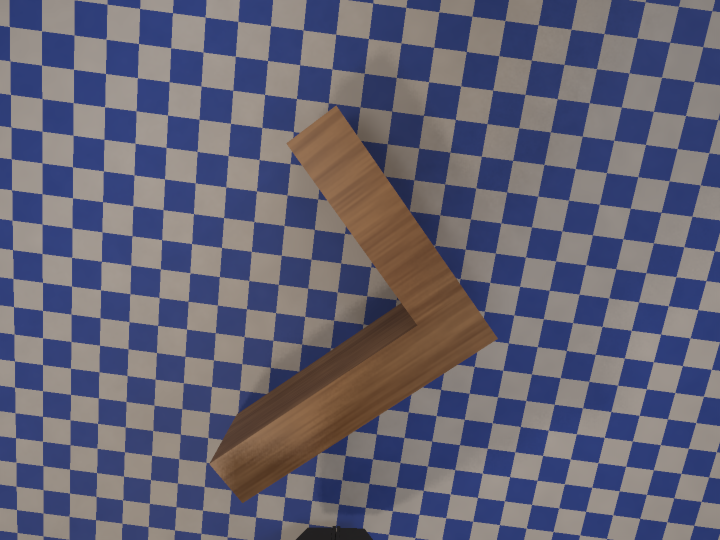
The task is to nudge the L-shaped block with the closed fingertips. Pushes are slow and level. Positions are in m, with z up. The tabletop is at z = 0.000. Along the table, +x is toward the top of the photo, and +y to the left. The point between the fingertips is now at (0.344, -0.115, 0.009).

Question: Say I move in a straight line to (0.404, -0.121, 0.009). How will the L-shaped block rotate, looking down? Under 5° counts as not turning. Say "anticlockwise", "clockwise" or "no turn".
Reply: clockwise
